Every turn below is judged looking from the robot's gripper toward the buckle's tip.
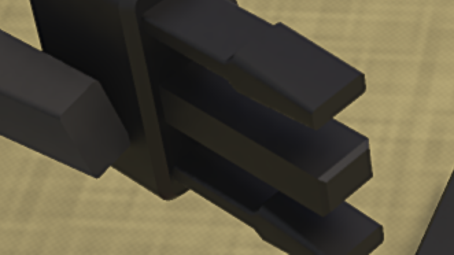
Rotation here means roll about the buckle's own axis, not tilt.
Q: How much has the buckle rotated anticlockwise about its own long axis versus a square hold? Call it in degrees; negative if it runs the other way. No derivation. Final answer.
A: 13
